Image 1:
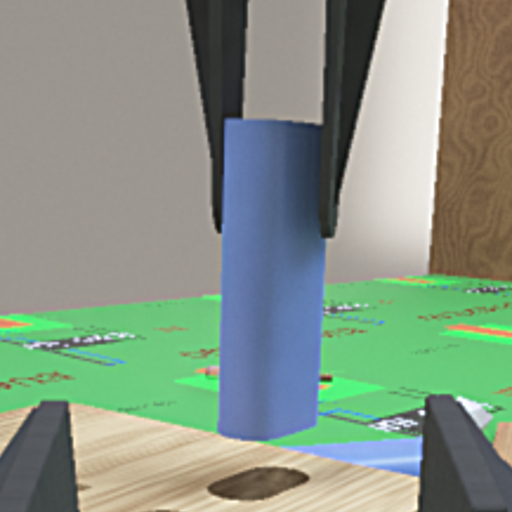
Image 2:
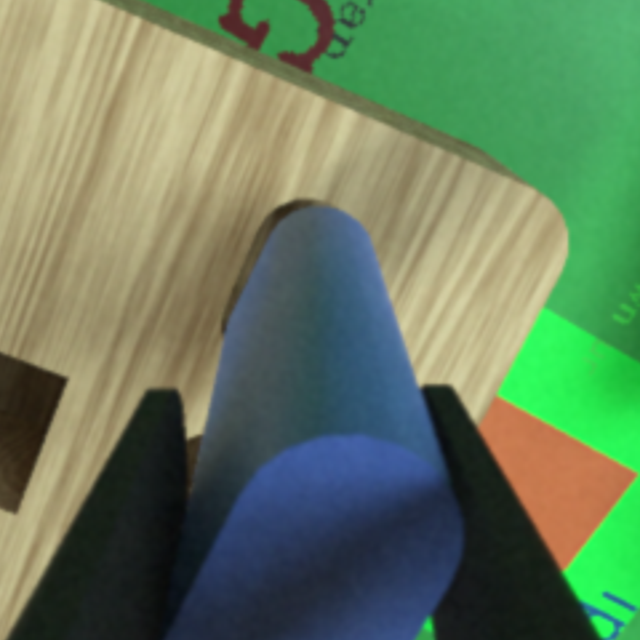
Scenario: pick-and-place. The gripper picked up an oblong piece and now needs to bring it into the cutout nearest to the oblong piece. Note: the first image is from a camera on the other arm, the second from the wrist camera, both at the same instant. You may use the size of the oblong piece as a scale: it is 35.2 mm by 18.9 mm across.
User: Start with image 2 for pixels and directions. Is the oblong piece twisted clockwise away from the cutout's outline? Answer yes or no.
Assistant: Yes

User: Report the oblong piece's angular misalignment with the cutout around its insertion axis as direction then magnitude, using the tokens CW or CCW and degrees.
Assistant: CW 3

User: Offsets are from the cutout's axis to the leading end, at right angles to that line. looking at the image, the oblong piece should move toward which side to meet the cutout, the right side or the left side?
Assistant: the left side

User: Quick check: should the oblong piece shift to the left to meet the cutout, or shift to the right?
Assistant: It should shift to the left.

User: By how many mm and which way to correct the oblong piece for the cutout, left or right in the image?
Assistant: 1.5 mm left

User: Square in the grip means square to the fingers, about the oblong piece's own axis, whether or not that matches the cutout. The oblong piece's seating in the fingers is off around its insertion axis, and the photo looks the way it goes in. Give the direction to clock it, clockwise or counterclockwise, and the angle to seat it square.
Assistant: counterclockwise, 26°

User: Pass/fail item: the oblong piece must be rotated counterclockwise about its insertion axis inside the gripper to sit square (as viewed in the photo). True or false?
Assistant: True

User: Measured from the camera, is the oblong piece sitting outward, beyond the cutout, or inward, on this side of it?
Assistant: Inward

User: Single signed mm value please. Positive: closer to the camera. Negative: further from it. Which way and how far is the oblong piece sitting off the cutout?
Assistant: 3.0

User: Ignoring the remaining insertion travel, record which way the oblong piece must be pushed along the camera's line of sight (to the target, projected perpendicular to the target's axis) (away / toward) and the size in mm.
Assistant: Away, 3.0 mm
